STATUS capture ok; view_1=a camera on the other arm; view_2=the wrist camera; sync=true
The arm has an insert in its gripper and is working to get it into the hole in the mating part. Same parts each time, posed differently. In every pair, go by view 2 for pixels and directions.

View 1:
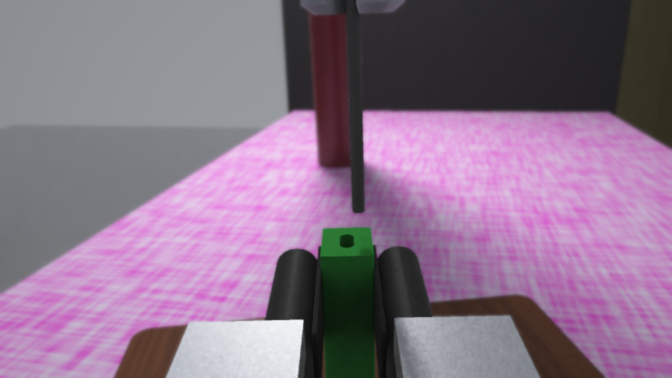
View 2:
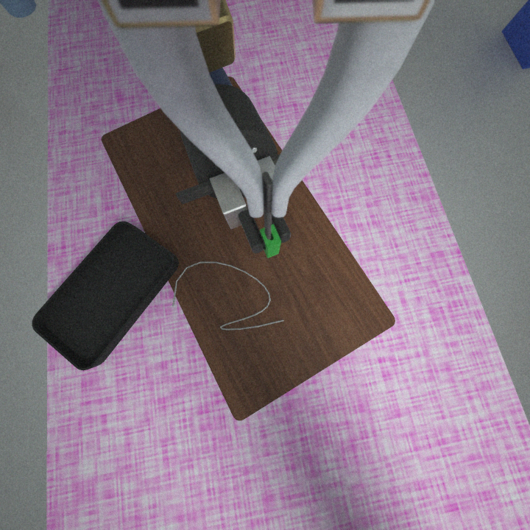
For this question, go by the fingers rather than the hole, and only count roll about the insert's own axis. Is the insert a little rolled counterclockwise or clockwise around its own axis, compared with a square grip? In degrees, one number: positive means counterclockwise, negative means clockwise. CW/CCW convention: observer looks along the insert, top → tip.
22

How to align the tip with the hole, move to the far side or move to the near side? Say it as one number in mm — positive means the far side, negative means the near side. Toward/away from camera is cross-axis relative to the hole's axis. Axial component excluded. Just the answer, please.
2.4

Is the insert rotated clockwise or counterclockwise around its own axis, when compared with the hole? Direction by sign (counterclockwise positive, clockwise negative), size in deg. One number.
0

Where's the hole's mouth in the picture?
(270, 235)

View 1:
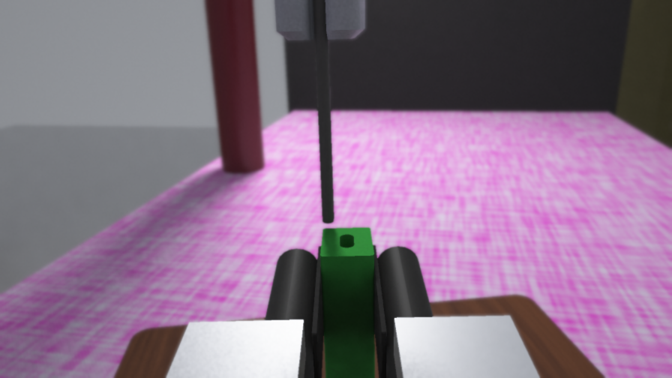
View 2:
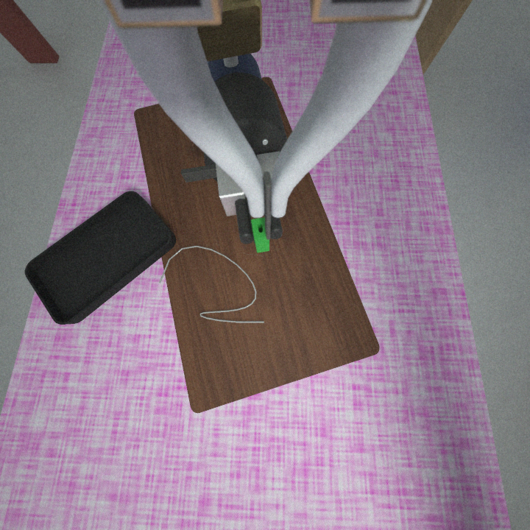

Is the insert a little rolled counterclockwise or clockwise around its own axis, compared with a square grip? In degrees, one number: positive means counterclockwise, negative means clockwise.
10

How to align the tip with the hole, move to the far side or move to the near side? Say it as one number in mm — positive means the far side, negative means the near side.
7.6

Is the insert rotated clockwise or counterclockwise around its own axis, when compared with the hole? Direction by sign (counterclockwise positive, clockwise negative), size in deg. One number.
0

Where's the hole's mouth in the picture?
(260, 227)

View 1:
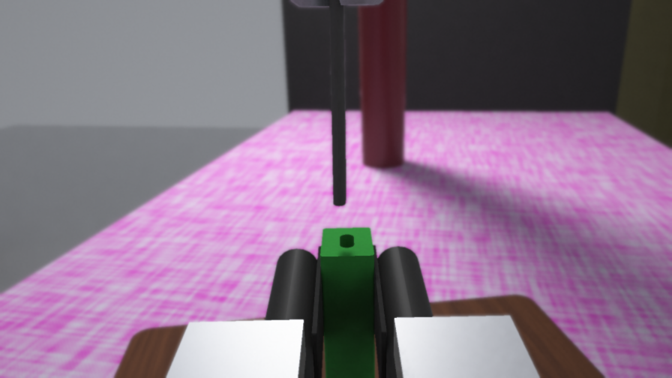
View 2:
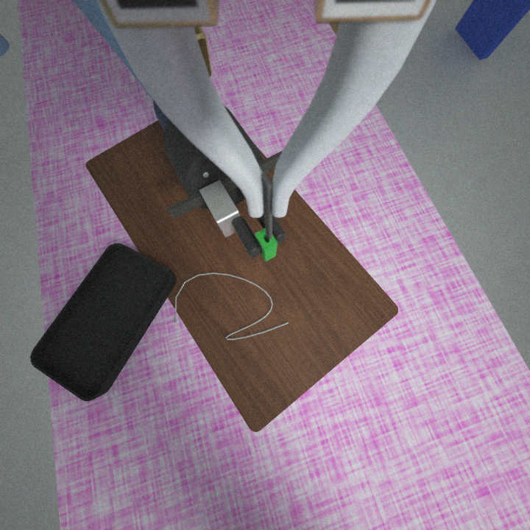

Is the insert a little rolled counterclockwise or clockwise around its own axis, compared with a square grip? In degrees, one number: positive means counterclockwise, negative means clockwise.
26

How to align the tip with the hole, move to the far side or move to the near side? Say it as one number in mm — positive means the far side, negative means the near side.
0.9

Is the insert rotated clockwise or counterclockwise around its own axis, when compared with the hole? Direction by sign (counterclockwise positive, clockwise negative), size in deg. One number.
-3

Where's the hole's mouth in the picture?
(266, 238)

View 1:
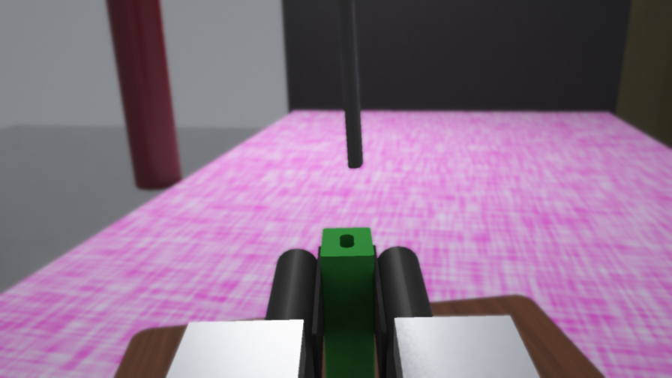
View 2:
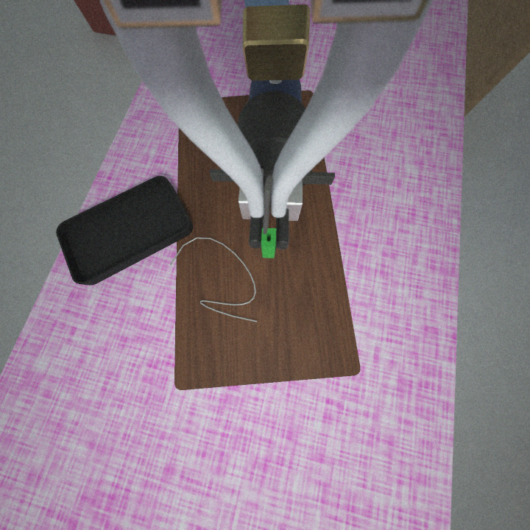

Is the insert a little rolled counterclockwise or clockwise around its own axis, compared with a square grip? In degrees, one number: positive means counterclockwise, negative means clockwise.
-12

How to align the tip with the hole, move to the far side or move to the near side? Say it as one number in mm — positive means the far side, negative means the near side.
0.8

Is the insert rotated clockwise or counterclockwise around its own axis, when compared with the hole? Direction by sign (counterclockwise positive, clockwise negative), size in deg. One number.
-9

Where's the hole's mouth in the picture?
(268, 237)

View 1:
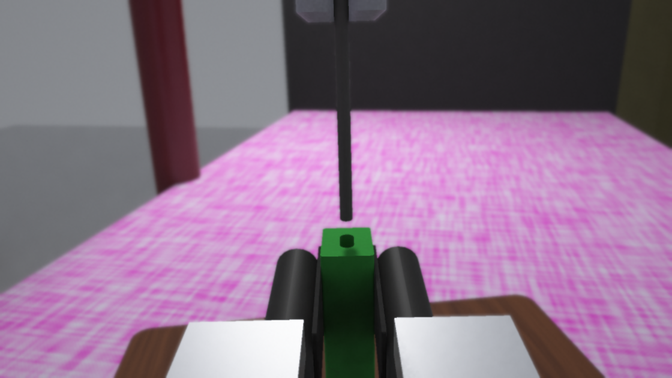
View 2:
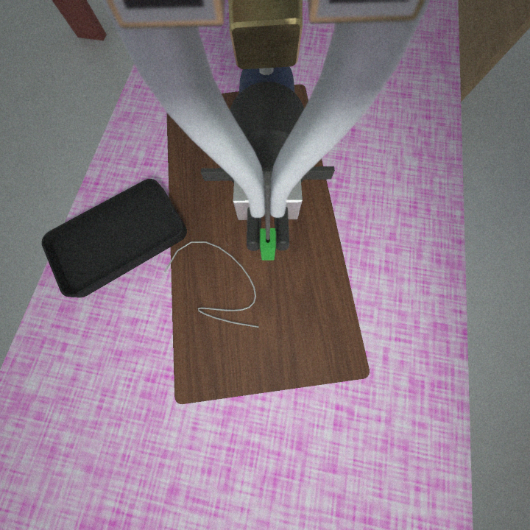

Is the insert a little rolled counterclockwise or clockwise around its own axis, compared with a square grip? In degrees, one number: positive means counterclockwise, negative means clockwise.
0

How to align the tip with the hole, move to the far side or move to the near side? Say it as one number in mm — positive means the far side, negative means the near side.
0.0

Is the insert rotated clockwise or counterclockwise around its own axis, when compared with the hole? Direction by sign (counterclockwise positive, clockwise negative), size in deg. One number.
0

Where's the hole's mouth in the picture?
(267, 238)
